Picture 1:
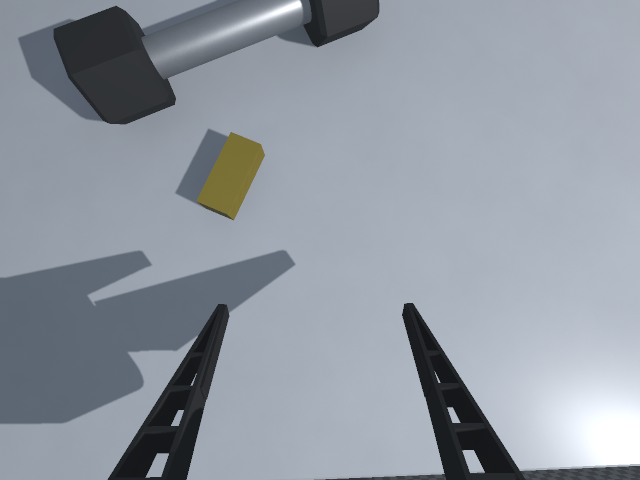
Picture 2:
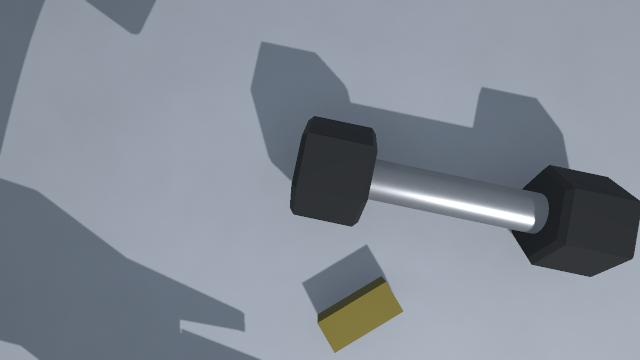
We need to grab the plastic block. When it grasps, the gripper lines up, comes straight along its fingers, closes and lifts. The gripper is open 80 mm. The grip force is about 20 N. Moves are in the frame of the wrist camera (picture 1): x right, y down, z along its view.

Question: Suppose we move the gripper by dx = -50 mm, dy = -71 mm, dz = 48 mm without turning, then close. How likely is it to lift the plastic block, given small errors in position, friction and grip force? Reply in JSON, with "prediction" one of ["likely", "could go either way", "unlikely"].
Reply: {"prediction": "could go either way"}
